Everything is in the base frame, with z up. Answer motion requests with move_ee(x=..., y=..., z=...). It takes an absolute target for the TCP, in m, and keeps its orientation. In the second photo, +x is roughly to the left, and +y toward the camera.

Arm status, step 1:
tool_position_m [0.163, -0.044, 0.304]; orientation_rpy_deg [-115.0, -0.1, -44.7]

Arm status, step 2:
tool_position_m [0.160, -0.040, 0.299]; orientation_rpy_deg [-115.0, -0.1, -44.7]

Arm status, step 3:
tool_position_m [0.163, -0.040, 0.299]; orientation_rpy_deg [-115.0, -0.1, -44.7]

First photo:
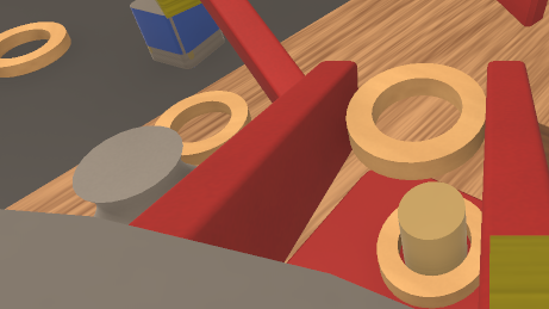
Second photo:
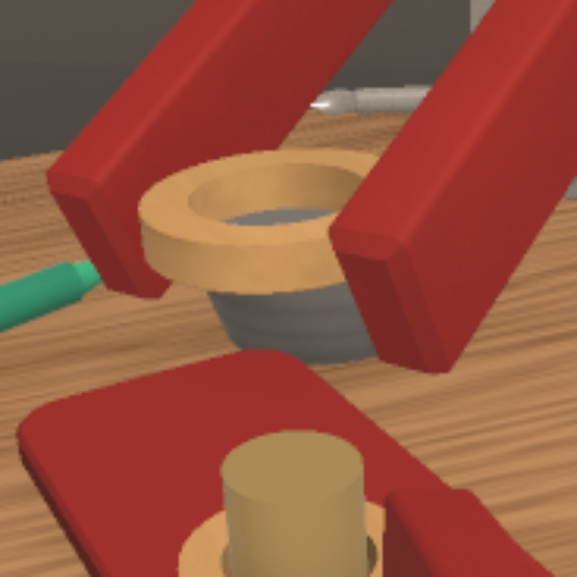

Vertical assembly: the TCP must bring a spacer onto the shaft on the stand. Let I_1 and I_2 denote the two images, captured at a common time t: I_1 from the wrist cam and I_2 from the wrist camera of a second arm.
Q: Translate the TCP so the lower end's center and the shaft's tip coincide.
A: move_ee(x=0.164, y=-0.041, z=0.270)
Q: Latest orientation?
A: [-115.0, -0.1, -44.7]
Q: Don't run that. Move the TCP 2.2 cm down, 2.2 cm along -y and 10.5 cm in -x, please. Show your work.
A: Now at [0.163, -0.040, 0.299]
Move by [-0.105, -0.022, -0.022]
x: 0.163 - 0.105 = 0.058
y: -0.040 - 0.022 = -0.062
z: 0.299 - 0.022 = 0.277
=> move_ee(x=0.058, y=-0.062, z=0.277)
